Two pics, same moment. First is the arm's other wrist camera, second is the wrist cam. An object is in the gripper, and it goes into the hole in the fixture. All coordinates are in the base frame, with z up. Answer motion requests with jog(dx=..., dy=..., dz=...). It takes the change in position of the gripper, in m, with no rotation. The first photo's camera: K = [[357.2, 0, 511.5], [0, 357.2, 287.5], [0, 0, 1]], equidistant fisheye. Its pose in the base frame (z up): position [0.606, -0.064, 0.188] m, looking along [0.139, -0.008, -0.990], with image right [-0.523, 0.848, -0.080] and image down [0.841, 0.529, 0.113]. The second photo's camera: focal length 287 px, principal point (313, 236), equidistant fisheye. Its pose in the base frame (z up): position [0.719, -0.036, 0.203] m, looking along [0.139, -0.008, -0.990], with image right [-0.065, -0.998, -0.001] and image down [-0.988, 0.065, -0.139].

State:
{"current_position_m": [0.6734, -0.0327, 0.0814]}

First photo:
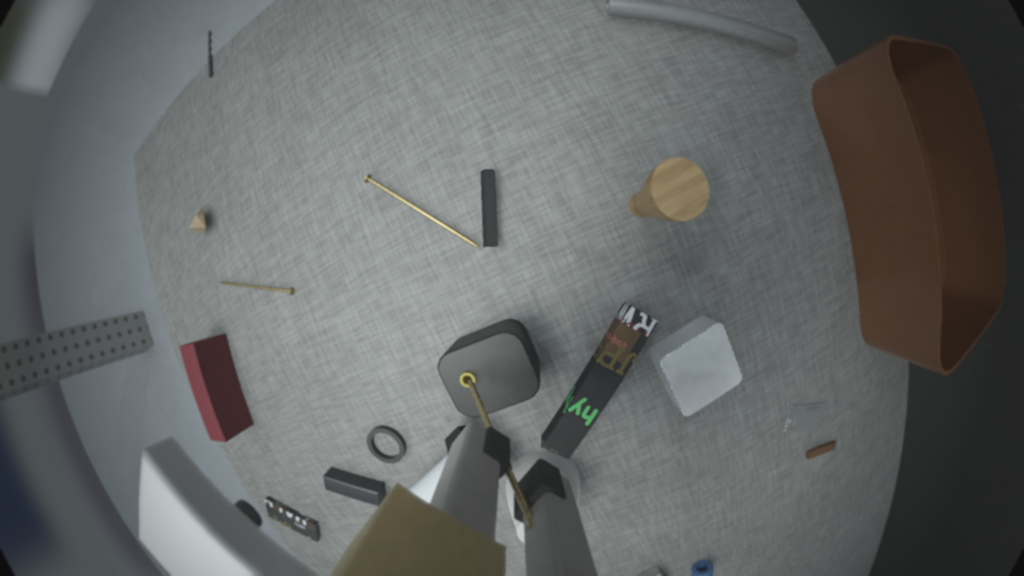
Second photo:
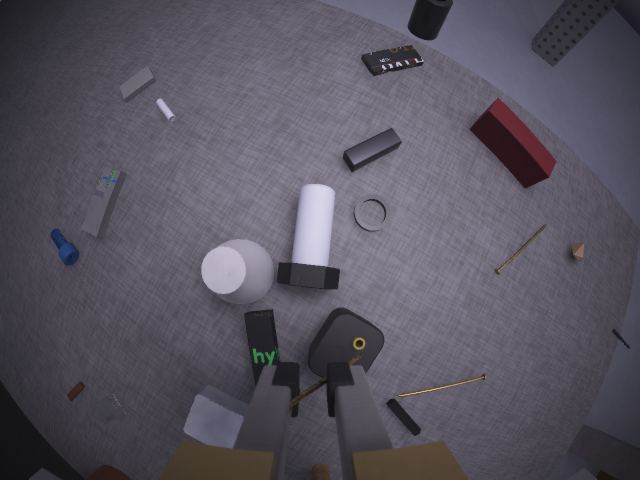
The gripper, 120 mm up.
jog(dx=0.0000, dy=0.0000, dz=0.1200)

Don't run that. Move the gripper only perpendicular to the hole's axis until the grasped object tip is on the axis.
jog(dx=0.0046, dy=-0.0001, dz=0.0000)
